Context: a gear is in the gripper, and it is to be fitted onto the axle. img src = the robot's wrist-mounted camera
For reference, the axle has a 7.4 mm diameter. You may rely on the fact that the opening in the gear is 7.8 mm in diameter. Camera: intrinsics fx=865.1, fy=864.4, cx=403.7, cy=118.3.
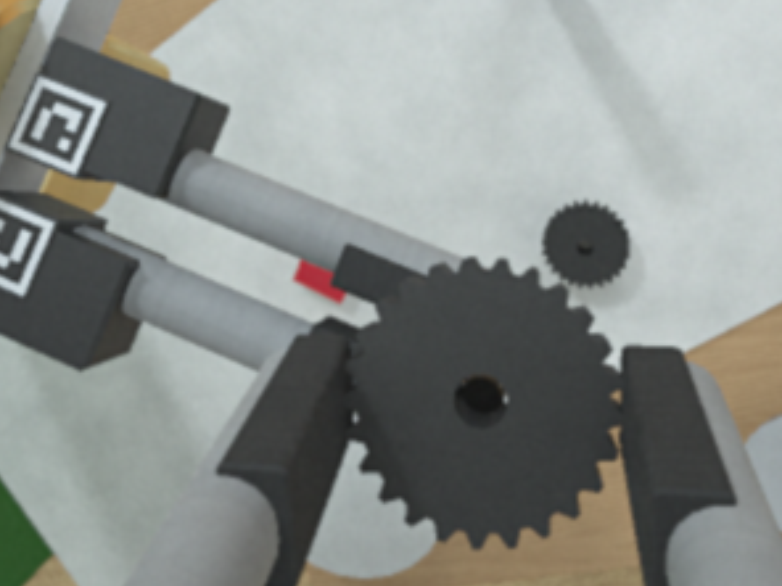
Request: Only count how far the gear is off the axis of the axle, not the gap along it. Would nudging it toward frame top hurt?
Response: Yes

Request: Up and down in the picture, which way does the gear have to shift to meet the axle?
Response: Down

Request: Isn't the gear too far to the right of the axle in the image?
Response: Yes
